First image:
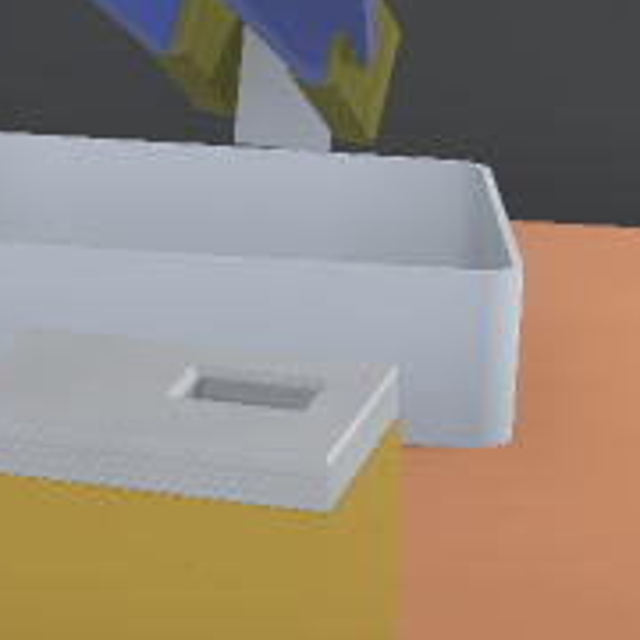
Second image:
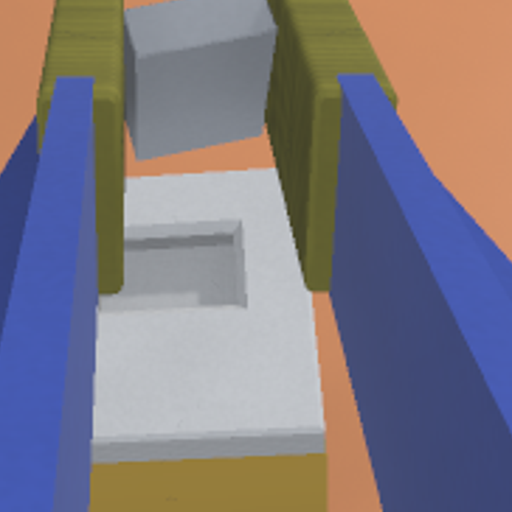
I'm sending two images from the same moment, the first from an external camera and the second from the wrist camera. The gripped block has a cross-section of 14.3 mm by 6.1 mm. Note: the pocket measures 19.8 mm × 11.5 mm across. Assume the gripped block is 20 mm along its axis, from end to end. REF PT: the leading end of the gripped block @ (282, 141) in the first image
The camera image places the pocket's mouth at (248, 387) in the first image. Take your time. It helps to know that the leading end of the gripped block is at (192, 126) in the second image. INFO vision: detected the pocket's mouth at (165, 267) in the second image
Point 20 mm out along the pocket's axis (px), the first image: (247, 267)
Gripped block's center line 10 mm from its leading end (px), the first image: (289, 79)
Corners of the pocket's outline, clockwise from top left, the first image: (199, 367), (318, 381), (298, 407), (176, 393)
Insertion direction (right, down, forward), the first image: [-0.04, 0.91, 0.41]
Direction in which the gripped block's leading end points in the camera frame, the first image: [-0.14, 0.87, 0.46]
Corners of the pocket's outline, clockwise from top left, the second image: (97, 236), (232, 228), (236, 300), (96, 308)
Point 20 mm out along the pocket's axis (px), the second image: (150, 196)
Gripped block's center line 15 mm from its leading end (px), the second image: (197, 49)
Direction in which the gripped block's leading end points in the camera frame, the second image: [0.01, 0.55, 0.83]
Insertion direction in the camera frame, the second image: [0.12, 0.58, 0.80]
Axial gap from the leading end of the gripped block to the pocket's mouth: 43 mm
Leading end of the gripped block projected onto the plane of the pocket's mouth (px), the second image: (216, 295)
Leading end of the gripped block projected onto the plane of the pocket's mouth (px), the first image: (283, 403)
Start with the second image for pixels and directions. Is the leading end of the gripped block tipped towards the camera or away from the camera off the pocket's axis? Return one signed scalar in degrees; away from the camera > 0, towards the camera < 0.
3
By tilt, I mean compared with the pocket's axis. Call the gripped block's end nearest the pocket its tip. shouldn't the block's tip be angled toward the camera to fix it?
yes
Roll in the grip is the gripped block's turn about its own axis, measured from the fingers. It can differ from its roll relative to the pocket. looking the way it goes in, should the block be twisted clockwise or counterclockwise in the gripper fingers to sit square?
clockwise
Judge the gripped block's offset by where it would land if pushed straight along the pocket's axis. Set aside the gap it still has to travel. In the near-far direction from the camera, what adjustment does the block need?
Move it farther from the camera.
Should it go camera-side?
No.
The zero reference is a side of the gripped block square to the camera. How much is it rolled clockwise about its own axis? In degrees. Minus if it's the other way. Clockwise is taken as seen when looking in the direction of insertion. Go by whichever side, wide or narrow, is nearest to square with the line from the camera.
-18
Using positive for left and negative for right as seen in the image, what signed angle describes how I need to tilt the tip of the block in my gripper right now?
-6°
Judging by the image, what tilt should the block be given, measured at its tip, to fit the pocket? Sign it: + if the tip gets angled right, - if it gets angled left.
6°
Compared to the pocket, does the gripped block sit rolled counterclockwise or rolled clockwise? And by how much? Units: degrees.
13° counterclockwise
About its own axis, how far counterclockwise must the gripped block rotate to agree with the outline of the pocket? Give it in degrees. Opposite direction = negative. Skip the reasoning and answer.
-13
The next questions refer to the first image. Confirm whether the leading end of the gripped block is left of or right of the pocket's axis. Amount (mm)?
5 mm right
